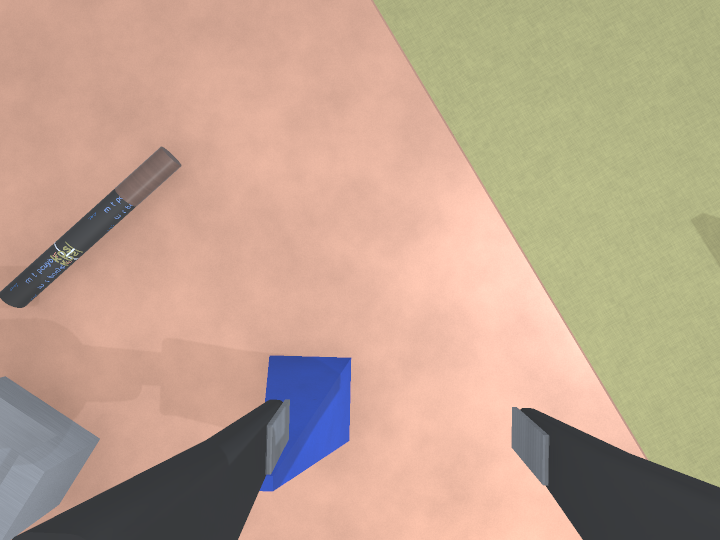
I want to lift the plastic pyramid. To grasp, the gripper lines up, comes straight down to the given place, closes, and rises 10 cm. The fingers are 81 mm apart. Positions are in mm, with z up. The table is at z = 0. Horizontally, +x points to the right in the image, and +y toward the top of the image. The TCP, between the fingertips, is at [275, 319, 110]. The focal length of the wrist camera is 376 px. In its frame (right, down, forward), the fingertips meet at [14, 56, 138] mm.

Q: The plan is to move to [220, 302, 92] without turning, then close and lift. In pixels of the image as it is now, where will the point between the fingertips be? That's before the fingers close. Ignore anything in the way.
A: [263, 446]

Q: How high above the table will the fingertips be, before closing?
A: 92 mm

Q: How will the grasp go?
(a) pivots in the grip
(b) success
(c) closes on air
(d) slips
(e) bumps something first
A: b
